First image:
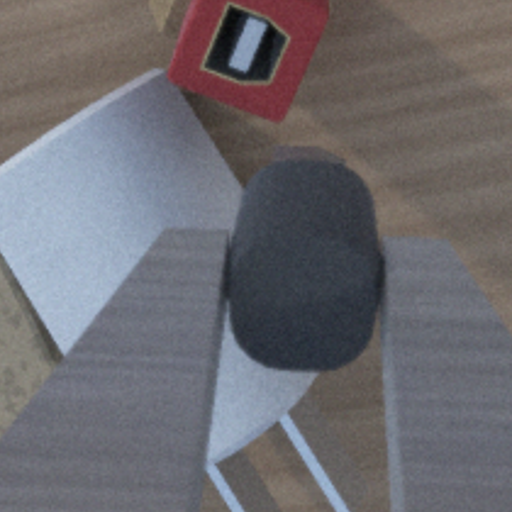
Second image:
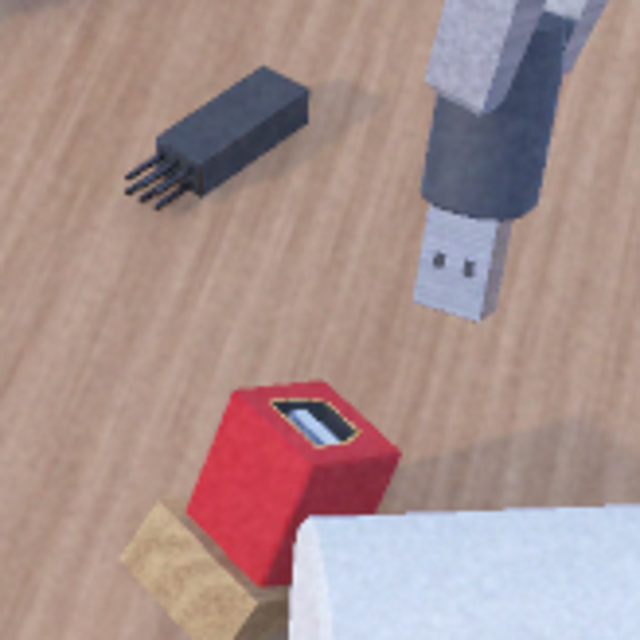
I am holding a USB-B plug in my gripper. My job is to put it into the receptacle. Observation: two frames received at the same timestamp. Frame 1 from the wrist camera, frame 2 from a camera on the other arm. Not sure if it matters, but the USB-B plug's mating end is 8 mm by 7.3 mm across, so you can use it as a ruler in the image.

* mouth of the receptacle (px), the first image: (247, 47)
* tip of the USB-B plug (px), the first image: (308, 184)
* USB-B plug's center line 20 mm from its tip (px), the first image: (305, 249)
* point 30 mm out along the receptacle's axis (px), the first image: (225, 178)
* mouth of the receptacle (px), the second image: (318, 420)
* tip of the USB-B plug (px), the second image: (459, 305)
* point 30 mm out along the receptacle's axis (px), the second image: (415, 189)
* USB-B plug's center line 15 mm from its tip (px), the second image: (482, 175)
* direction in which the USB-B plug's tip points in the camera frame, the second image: [-0.10, 0.91, 0.41]
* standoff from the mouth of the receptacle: 17 mm
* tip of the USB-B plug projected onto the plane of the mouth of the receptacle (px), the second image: (402, 434)
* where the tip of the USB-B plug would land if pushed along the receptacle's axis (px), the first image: (311, 109)

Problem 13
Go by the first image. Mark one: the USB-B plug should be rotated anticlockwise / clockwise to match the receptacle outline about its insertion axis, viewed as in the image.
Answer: clockwise

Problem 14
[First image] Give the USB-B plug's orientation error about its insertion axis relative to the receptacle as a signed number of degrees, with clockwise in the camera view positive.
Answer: -20°

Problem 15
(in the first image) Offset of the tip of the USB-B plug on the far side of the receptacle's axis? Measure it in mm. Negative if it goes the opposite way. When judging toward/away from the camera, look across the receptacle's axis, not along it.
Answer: +7

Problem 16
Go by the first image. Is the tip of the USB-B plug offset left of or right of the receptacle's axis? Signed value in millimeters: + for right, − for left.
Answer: +8

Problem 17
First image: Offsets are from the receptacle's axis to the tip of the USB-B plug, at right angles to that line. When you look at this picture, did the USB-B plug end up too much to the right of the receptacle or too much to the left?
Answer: right

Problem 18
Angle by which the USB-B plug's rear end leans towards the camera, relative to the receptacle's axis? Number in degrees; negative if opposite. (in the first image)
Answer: +13

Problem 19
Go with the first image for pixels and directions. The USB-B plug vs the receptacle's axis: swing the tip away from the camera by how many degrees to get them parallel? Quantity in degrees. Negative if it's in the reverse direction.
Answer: -13

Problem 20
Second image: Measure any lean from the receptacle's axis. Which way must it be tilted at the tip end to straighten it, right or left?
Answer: left

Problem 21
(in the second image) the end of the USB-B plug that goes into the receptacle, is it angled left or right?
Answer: right

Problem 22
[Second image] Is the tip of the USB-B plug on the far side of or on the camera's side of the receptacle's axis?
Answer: far side

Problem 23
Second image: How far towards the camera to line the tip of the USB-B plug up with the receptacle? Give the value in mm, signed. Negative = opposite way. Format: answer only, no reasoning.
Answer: +5
